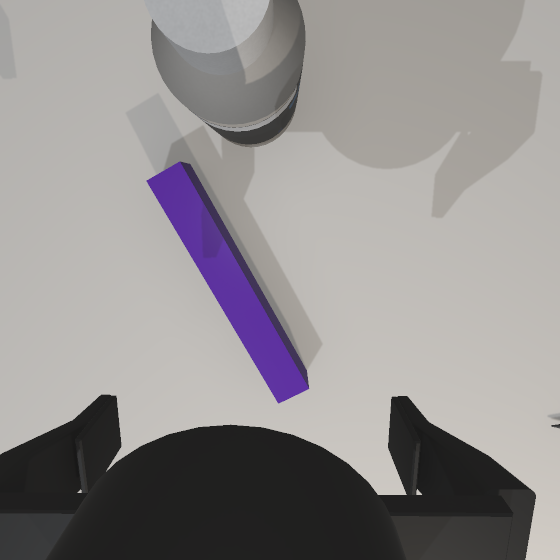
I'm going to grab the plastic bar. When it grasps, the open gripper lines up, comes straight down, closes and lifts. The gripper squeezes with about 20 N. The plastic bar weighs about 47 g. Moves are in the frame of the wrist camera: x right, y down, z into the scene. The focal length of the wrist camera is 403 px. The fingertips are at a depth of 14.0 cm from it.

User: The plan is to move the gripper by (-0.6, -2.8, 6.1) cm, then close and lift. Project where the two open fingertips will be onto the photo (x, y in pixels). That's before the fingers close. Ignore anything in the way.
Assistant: (156, 321) and (344, 322)

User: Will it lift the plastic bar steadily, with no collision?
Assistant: No
